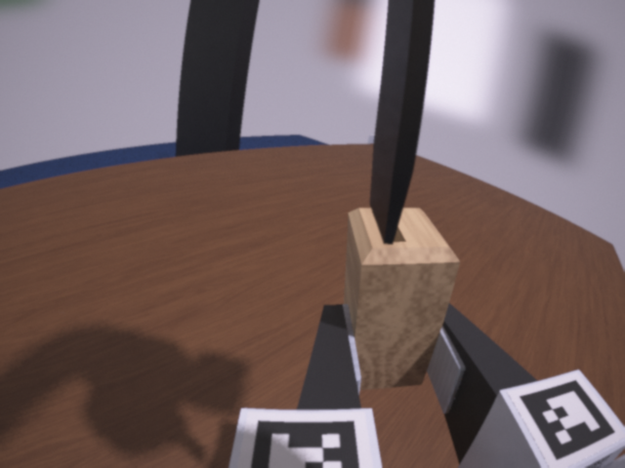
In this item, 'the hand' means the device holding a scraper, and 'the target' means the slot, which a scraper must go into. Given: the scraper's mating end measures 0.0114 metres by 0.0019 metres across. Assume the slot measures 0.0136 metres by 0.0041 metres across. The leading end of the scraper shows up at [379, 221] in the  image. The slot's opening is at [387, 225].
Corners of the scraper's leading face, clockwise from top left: [369, 203], [376, 204], [392, 244], [383, 244]
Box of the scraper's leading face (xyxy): [369, 203, 392, 244]
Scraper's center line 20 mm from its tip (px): [404, 43]
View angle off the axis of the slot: 65 degrees
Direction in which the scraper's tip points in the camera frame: [-0.07, 0.88, 0.47]
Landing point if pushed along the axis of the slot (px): [371, 299]
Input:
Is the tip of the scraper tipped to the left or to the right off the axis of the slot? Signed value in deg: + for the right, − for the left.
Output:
-4
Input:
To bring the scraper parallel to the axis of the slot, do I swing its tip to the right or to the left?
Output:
Right
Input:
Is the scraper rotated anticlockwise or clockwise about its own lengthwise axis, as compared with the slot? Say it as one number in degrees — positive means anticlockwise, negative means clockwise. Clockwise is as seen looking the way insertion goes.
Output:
-1
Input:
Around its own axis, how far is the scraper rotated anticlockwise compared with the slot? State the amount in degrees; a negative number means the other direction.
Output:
-1
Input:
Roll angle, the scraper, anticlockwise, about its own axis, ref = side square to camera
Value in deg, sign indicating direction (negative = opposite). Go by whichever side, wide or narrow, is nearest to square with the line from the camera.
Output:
14
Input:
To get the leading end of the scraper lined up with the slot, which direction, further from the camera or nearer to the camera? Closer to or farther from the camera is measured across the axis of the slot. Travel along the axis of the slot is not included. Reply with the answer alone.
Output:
Further
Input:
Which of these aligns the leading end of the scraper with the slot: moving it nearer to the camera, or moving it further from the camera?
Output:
Further
